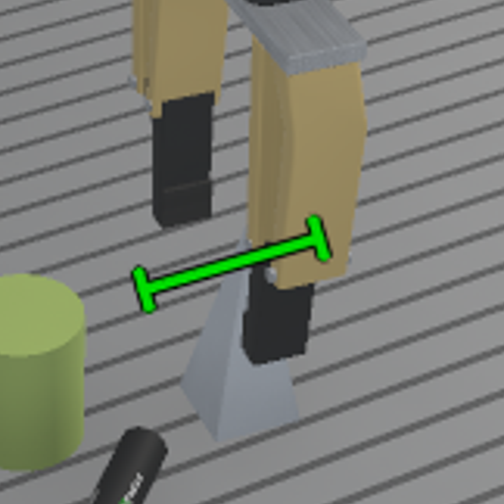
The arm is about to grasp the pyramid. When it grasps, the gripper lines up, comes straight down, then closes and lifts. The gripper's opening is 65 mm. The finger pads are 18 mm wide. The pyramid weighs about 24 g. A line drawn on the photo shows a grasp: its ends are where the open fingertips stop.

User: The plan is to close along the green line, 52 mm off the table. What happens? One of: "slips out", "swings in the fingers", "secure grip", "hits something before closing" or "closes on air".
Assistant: secure grip
